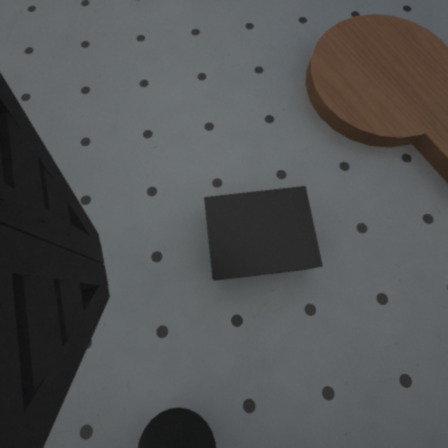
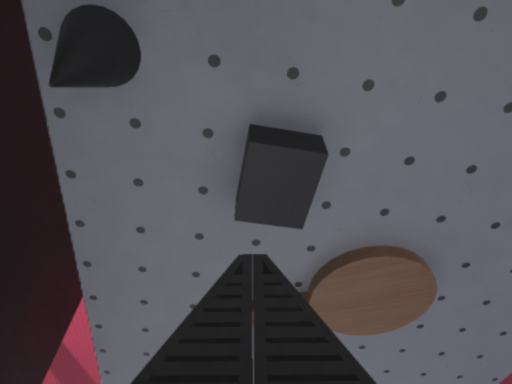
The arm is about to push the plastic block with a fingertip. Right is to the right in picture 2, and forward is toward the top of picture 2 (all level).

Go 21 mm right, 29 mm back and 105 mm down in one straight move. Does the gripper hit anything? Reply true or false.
false
